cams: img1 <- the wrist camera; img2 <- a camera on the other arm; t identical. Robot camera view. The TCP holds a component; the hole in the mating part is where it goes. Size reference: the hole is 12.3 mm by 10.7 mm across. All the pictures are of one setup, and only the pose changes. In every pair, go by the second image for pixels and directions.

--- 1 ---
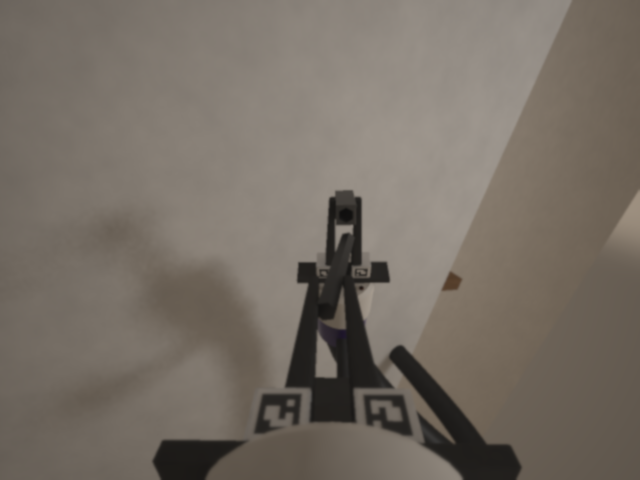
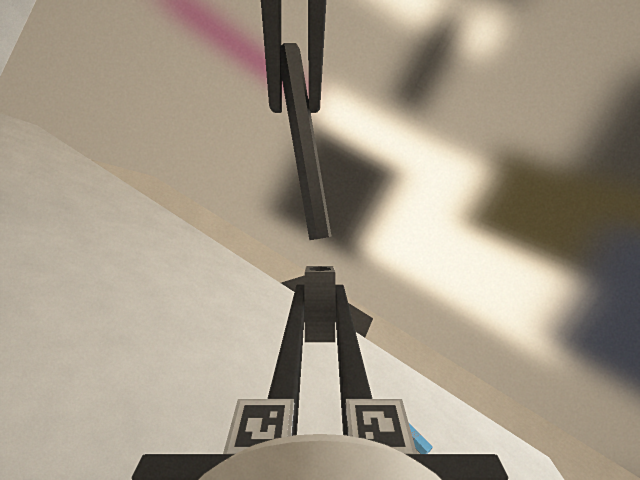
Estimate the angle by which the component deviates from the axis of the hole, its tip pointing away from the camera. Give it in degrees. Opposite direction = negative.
-4
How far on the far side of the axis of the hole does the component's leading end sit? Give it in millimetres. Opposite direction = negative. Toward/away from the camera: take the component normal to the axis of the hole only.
-11.2
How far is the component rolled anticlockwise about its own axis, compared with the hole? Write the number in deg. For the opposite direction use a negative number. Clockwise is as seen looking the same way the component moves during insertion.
-14
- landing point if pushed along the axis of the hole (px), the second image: x=320, y=273

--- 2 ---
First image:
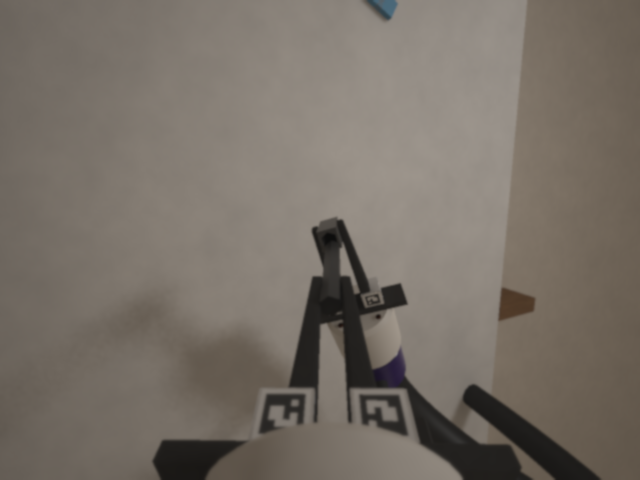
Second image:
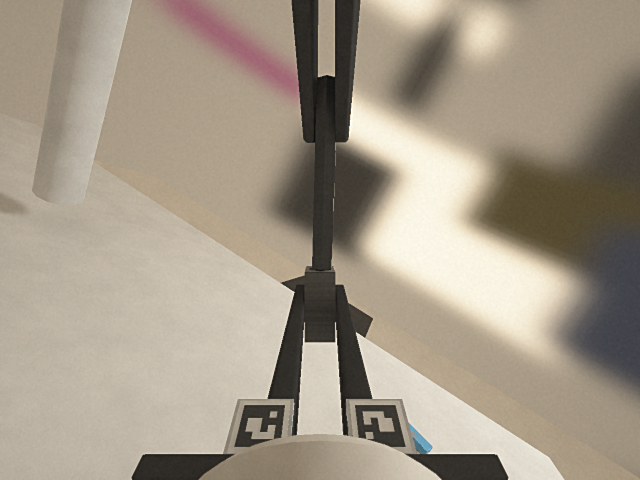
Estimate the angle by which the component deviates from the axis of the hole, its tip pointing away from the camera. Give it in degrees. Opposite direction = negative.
0
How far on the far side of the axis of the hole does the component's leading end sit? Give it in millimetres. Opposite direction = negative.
-5.4
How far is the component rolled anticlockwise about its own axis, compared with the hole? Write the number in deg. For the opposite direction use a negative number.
-5
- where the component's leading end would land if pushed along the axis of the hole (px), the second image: x=322, y=270

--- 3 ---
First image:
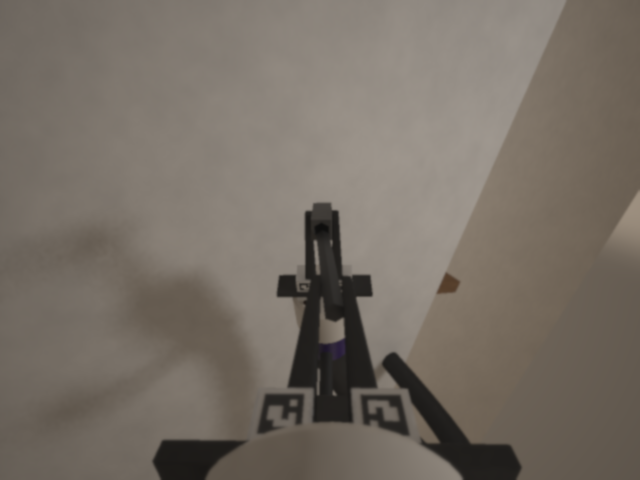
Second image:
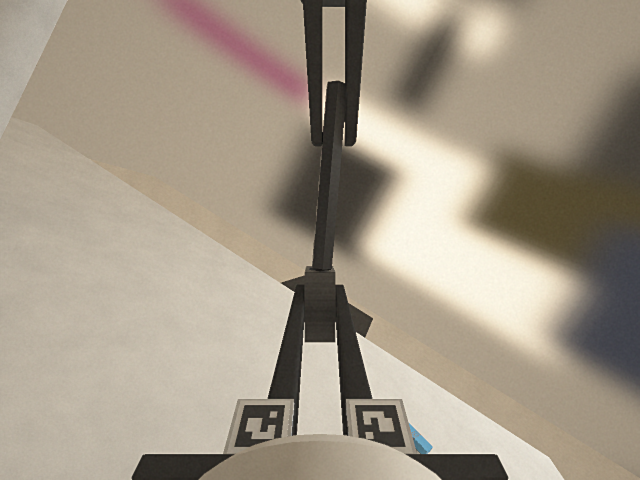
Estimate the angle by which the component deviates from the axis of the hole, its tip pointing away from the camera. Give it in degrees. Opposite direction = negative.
-3
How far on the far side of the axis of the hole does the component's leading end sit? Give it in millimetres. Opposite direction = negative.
-4.8
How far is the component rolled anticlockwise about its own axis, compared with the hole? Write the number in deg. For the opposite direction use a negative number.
5
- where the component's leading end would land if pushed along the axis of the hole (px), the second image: x=321, y=270

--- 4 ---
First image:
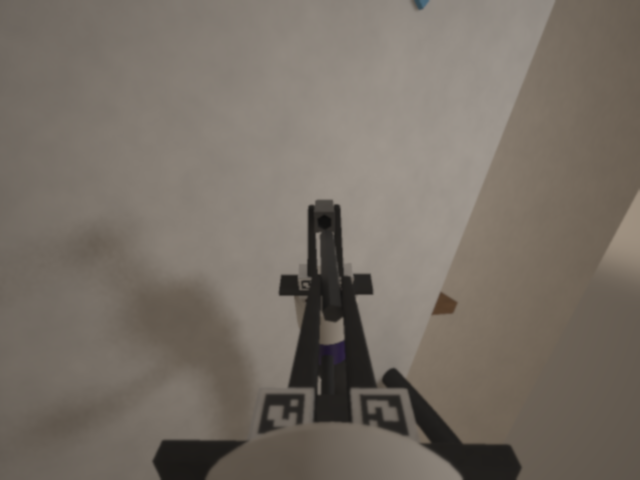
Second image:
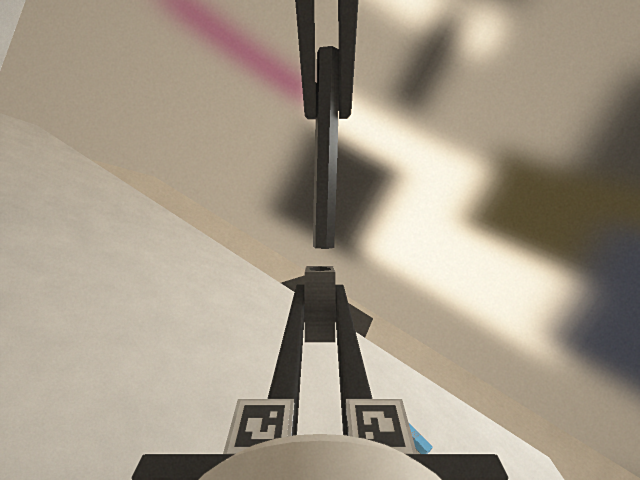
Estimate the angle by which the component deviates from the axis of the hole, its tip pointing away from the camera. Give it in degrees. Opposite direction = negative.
3
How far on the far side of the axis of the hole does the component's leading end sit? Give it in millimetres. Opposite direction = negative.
-6.3
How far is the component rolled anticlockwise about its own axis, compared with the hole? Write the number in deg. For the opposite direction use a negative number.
14
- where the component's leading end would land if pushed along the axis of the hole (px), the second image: x=323, y=271
